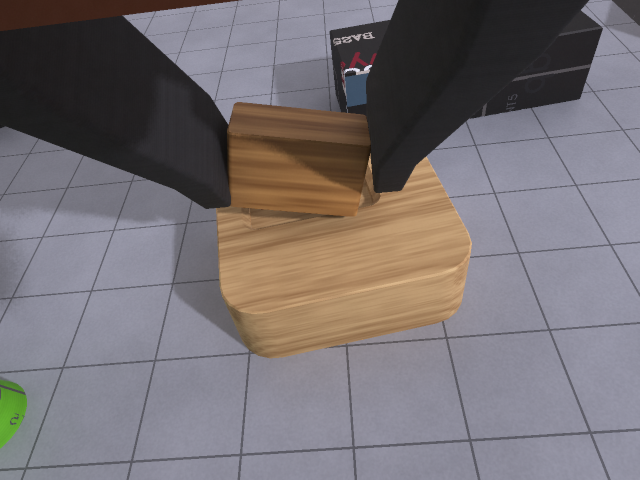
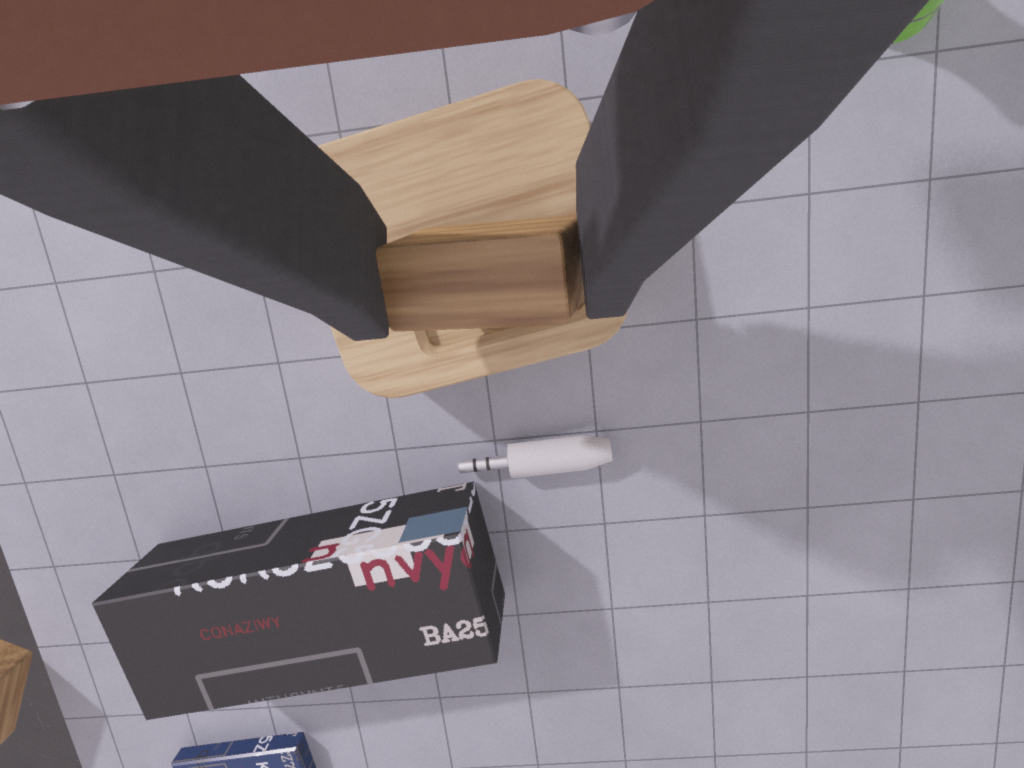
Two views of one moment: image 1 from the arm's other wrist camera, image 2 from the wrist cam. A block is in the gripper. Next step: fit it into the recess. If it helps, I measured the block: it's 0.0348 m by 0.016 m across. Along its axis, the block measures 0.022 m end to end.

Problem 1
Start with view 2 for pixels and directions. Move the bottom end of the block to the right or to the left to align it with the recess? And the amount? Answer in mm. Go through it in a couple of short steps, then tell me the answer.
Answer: Leading end at (504, 260), recess at (496, 291)
Gap along the axis ≈ 6.1 mm
Pushed straight in, it lands at (506, 257)
Its miss has a component of 10.5 px to the right
Scale that way ≈ 4.59 px/mm
Offset = 10.5 / 4.59 = 2.3 mm
Answer: 2.3 mm left
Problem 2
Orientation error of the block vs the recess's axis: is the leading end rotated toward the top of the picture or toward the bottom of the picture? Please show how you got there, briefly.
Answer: Leading end at (504, 260)
20 mm back along its center line: (473, 282)
If it were straight, that would be at (497, 271)
The difference has a component of 11.8 px toward the bottom of the picture
At about 5.62 px/mm, that's 11.8 / 5.62 = 2.1 mm
Its back end leans asin(2.1 / 20) = 6° that way, so its leading end points toward the top of the picture
Answer: up
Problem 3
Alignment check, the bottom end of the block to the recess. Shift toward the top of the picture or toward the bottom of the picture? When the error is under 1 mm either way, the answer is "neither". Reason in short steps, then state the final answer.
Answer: Leading end at (504, 260), recess at (496, 291)
Gap along the axis ≈ 6.1 mm
Pushed straight in, it lands at (506, 257)
Its miss has a component of 34.2 px toward the top of the picture
Scale that way ≈ 4.63 px/mm
Offset = 34.2 / 4.63 = 7.4 mm
Answer: down
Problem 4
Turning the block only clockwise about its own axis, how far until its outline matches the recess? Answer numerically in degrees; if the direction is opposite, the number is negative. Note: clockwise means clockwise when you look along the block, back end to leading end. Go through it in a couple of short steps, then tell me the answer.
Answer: Across its leading end, its midline runs from (500, 221) to (509, 298)
Matched to the recess, that would run from (493, 222) to (515, 297)
So it's rolled about 10° clockwise
Answer: -10
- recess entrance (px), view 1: (307, 192)
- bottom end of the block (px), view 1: (293, 194)
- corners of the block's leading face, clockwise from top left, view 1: (234, 172), (353, 182), (357, 218), (227, 207)
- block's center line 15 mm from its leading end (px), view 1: (298, 148)
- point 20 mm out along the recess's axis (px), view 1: (298, 137)
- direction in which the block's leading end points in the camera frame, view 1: [-0.12, 0.73, 0.68]
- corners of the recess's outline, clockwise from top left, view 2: (404, 274), (567, 228), (588, 309), (429, 351)
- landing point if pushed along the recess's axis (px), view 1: (297, 210)
